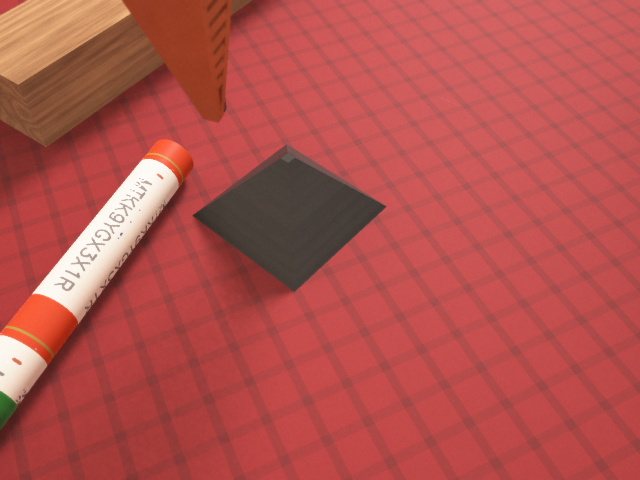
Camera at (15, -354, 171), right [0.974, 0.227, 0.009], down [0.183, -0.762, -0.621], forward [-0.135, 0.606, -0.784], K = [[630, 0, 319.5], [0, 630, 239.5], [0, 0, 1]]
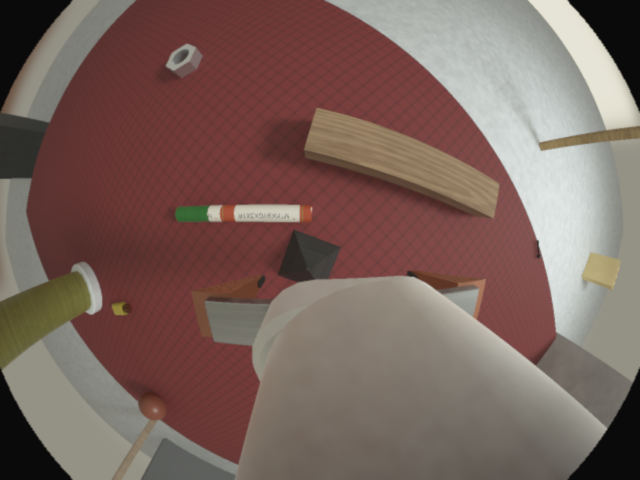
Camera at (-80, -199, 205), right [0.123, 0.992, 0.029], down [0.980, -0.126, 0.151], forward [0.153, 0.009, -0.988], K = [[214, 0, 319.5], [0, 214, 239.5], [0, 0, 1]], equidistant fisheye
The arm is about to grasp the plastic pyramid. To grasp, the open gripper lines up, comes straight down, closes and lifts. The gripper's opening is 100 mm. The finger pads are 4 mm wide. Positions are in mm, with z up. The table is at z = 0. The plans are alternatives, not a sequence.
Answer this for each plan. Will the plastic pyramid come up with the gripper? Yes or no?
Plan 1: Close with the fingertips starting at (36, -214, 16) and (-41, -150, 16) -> No
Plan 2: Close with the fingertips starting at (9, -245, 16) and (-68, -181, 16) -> No
